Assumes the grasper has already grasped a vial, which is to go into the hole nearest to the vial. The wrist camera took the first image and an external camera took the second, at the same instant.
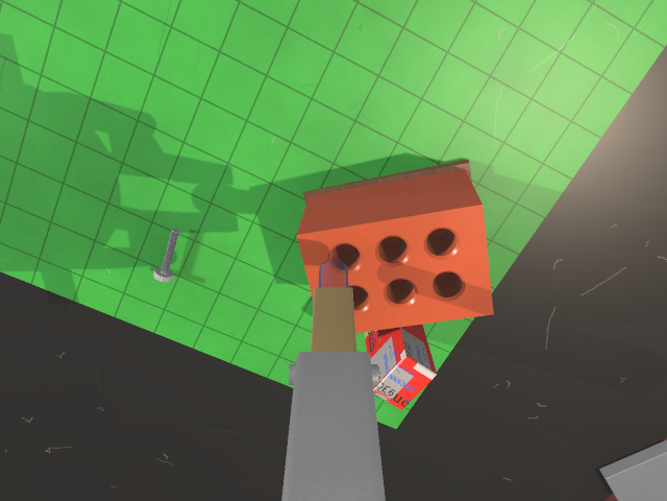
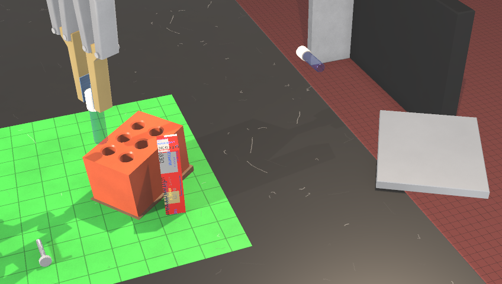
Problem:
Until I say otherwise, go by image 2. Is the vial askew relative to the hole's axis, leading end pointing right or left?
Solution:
left
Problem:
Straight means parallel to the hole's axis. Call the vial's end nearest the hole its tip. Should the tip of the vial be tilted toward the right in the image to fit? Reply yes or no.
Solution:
yes
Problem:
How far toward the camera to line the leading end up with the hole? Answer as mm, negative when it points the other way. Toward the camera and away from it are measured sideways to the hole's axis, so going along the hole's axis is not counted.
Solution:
-1.3
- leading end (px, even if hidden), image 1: (333, 269)
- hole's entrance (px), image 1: (345, 258)
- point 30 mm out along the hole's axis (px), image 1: (341, 294)
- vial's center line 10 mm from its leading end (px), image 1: (333, 282)
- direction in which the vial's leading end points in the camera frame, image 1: [0.00, -0.46, 0.89]
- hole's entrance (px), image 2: (108, 150)
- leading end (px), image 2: (101, 141)
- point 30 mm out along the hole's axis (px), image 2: (101, 122)
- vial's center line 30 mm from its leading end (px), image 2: (96, 111)
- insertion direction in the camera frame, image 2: [0.06, 0.78, 0.62]
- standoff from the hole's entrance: 12.1 mm
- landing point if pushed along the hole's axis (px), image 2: (104, 152)
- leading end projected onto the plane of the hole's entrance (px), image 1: (335, 256)
